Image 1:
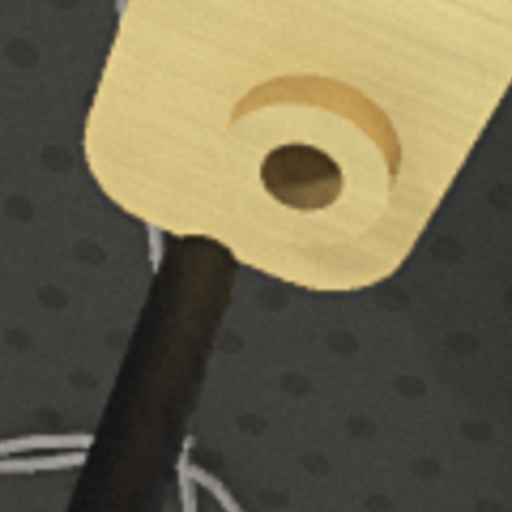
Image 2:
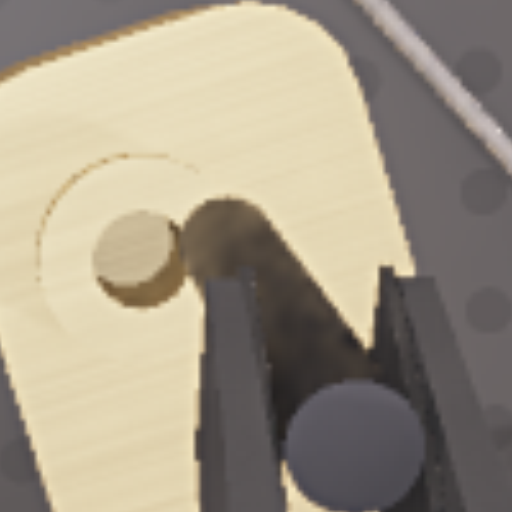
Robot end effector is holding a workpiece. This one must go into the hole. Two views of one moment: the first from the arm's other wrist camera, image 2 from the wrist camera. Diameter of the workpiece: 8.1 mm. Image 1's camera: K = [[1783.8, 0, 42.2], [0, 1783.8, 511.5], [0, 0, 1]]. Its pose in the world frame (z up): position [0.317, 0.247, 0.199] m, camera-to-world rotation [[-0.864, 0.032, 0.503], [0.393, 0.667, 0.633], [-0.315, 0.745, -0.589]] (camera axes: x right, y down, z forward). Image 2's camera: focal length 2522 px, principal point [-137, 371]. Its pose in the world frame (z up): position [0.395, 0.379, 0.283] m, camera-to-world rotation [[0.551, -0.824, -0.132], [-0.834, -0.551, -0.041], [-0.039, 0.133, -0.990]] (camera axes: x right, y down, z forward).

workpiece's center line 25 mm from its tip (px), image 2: [262, 301]
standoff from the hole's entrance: 17 mm
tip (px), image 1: [200, 266]
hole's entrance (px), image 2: [142, 259]
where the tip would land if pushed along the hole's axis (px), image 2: [207, 227]
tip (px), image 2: [226, 243]
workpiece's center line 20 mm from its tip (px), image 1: [154, 397]
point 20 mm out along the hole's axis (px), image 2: [159, 281]
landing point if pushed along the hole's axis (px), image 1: [242, 160]
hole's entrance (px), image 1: [301, 177]
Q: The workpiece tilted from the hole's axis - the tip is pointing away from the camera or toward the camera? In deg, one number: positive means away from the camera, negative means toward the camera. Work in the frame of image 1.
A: 5
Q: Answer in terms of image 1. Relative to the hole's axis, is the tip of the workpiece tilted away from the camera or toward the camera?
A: away
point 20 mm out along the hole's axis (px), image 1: [255, 305]
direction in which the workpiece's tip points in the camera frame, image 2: [0.03, -0.22, 0.97]
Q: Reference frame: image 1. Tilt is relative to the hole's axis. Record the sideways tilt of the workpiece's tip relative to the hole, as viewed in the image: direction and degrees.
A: Left, 2°
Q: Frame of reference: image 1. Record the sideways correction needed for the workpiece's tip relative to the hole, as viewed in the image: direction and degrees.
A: Right, 2°
